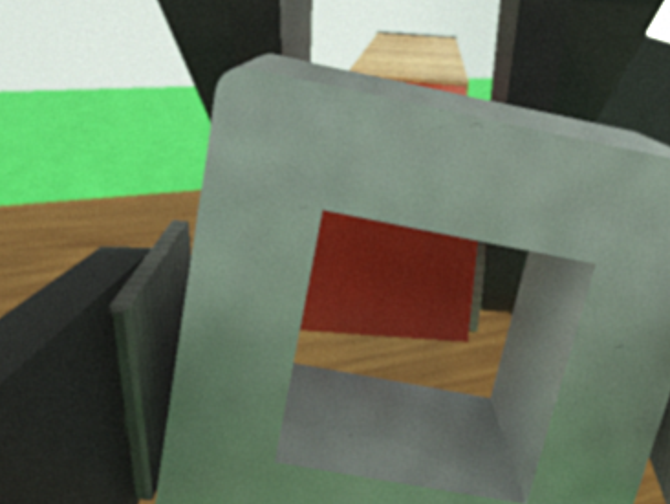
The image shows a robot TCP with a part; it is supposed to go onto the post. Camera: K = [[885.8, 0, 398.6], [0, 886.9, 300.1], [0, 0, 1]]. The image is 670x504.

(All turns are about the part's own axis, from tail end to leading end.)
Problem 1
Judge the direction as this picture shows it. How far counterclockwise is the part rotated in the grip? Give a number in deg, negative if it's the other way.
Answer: -10.2
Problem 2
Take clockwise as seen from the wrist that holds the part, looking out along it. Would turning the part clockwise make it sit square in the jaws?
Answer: No
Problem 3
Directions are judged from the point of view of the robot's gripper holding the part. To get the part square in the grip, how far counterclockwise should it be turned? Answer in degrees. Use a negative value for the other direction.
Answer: 10.2
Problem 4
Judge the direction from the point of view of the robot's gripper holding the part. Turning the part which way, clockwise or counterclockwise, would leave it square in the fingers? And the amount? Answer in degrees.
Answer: 10.2° counterclockwise
